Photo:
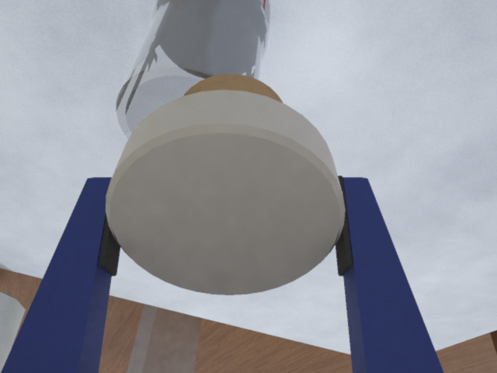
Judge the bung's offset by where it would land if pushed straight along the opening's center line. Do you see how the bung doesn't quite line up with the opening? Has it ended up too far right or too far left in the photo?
It's ended up too far right.
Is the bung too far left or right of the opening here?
right
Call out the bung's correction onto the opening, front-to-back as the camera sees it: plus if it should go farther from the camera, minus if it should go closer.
+6.9 mm
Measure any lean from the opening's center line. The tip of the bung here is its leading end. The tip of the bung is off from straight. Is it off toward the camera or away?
away
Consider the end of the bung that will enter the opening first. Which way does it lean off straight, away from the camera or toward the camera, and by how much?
Away from the camera, 11°
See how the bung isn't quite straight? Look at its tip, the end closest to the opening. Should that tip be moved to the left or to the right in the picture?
Right
